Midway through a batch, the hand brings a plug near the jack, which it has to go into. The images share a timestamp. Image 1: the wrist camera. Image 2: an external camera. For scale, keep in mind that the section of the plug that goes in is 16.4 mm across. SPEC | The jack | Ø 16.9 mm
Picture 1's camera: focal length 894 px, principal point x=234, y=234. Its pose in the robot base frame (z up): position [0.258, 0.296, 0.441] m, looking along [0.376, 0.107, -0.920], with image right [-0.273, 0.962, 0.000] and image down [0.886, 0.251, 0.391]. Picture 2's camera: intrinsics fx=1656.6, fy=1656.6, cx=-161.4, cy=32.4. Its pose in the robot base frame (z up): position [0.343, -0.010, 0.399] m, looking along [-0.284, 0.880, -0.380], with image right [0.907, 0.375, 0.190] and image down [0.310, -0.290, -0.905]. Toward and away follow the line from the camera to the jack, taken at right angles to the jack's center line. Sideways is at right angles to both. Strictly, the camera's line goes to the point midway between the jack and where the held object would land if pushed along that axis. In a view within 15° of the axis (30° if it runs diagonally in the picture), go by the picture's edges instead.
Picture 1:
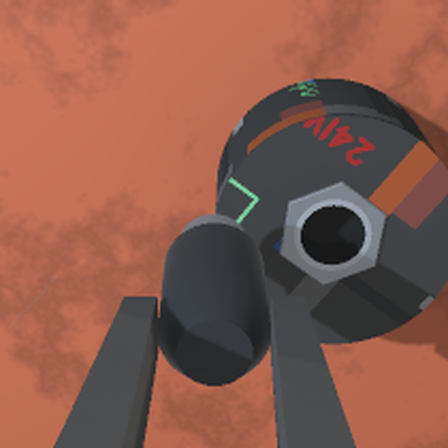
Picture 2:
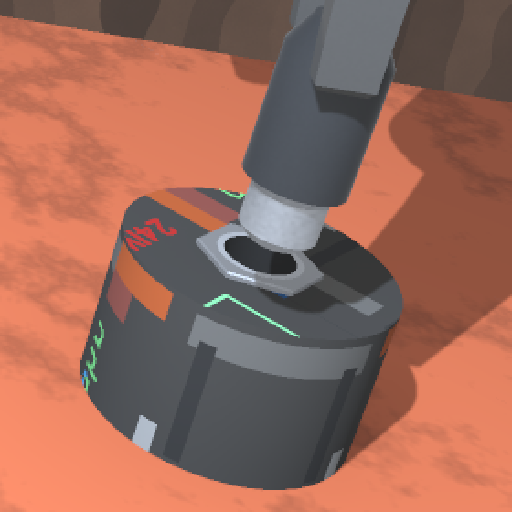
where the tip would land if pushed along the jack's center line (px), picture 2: x=246, y=318
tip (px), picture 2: x=273, y=239
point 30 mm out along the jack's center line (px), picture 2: x=299, y=140
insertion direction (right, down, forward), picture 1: [0.00, -0.39, 0.92]
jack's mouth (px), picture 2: x=260, y=255
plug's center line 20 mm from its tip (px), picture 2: x=304, y=154
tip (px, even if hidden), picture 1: x=213, y=241
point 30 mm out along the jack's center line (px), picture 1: x=346, y=286
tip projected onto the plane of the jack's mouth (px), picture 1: x=215, y=211
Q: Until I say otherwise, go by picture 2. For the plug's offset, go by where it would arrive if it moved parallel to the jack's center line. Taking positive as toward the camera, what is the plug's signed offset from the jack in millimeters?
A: +31.2 mm
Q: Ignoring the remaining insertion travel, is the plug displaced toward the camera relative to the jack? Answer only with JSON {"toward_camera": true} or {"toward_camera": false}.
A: {"toward_camera": true}
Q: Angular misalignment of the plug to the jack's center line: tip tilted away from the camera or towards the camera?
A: towards
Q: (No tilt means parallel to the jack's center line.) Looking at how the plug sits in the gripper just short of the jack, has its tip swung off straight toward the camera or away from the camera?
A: Its tip has swung 2° toward the camera.
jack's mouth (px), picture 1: x=332, y=235
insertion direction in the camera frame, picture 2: [-0.19, 0.91, 0.38]
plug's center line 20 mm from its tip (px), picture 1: x=214, y=280
